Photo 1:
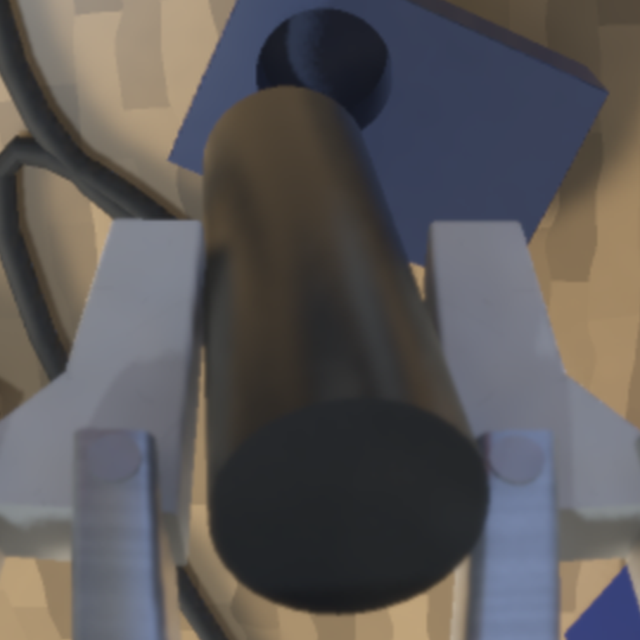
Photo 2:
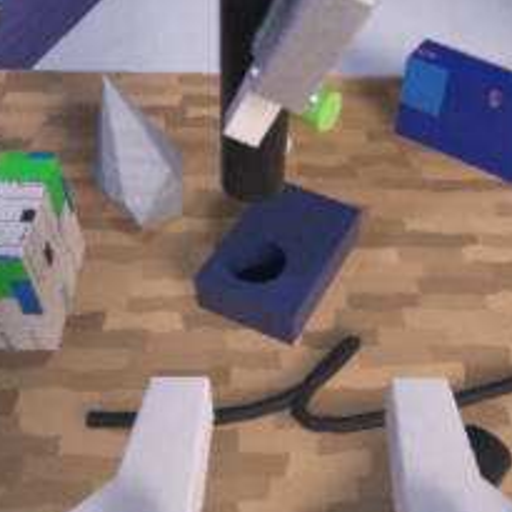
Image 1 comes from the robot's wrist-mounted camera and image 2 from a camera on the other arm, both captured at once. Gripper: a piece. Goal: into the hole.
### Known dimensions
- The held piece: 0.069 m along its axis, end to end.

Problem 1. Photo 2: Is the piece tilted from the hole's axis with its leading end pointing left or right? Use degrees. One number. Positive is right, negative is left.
-3
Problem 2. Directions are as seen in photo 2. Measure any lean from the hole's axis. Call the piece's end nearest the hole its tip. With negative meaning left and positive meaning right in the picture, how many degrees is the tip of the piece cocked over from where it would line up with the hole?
-3°
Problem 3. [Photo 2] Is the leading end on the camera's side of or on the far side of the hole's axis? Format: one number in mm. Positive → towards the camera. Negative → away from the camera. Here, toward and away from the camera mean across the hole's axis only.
5.1
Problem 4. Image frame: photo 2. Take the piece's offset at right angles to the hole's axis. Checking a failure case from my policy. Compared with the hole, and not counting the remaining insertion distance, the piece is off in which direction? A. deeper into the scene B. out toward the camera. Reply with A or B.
B
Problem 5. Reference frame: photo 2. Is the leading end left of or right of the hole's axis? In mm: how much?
Left, 0.7 mm
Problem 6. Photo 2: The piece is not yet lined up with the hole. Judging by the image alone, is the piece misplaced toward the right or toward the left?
Toward the left
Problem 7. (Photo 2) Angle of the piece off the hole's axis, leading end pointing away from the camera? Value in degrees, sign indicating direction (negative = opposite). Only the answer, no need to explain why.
-5
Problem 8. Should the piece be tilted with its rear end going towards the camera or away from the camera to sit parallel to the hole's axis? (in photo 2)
Towards
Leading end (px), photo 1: [285, 165]
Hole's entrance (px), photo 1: [324, 75]
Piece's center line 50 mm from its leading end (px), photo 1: [324, 376]
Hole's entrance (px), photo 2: [257, 260]
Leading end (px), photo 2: [252, 182]
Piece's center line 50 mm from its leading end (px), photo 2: [256, 39]
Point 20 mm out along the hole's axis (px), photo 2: [255, 224]
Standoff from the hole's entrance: 45.3 mm
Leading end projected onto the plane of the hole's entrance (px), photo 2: [255, 271]
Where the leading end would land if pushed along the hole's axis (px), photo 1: [293, 74]
